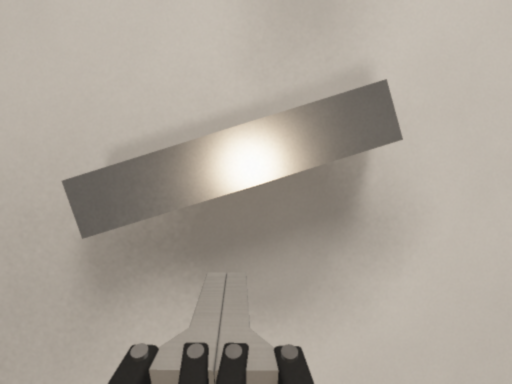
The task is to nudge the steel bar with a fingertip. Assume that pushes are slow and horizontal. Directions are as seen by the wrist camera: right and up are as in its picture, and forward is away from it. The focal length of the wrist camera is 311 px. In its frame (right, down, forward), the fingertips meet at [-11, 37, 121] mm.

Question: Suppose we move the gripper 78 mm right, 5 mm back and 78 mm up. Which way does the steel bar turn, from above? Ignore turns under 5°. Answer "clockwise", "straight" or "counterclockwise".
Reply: counterclockwise
